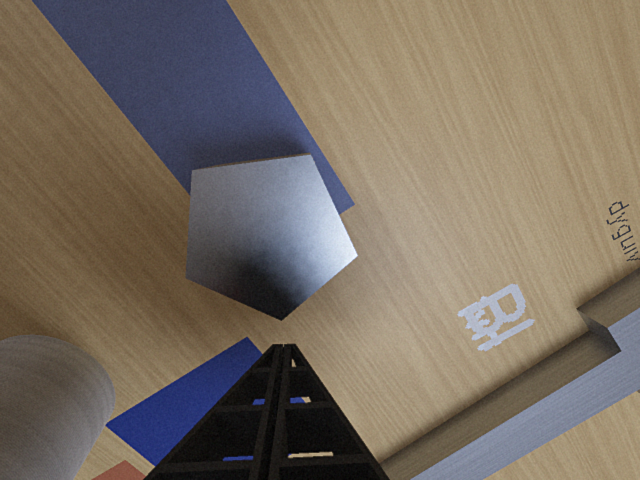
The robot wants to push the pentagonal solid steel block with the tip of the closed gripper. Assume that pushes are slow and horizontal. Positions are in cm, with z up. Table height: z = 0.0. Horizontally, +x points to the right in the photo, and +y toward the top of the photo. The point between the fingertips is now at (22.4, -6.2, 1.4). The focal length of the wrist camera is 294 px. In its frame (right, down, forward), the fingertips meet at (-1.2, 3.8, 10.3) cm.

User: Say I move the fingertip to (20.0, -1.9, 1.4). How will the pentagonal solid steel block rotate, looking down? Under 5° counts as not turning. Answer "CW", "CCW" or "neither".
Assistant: CW
